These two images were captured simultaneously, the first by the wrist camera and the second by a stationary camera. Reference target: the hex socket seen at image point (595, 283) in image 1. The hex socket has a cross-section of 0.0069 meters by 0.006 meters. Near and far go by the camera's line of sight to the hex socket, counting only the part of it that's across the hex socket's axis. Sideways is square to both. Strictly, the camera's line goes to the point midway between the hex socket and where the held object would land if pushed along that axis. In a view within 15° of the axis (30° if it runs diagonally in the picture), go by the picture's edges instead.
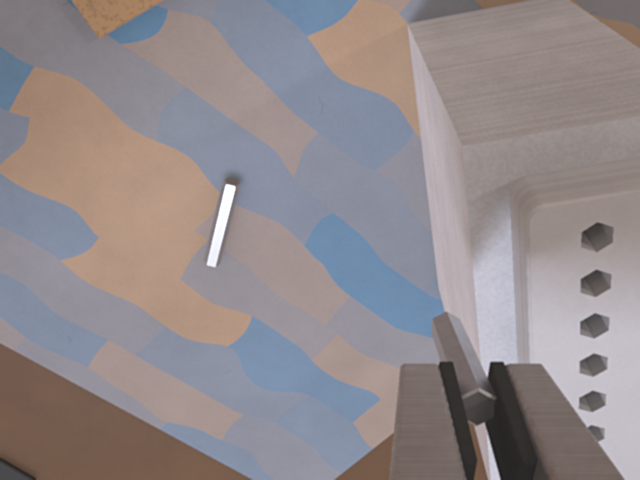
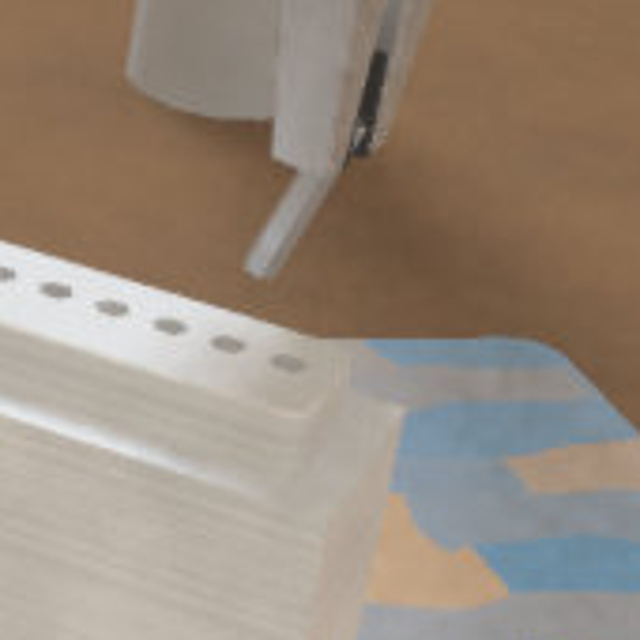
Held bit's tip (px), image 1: [445, 325]
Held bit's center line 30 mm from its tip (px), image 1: [470, 389]
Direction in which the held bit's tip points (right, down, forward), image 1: [0.04, -0.23, 0.97]
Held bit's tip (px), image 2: [258, 270]
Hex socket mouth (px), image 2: [228, 344]
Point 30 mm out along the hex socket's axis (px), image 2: [256, 193]
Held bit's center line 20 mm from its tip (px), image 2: [308, 188]
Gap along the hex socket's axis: 1.0 mm
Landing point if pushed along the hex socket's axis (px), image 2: [257, 275]
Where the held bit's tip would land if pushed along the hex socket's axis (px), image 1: [444, 322]
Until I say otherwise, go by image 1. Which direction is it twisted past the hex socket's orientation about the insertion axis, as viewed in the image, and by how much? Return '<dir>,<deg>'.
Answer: clockwise,11
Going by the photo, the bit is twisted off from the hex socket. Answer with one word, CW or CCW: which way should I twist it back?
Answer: CCW
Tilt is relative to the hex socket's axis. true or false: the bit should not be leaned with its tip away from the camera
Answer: true
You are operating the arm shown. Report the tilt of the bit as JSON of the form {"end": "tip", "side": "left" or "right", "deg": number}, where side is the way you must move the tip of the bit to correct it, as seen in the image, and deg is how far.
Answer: {"end": "tip", "side": "right", "deg": 6}
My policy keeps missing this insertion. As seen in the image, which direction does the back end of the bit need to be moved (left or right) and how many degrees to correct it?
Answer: Left, 6 degrees
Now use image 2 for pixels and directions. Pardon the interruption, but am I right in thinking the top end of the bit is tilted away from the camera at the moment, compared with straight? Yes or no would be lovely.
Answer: No
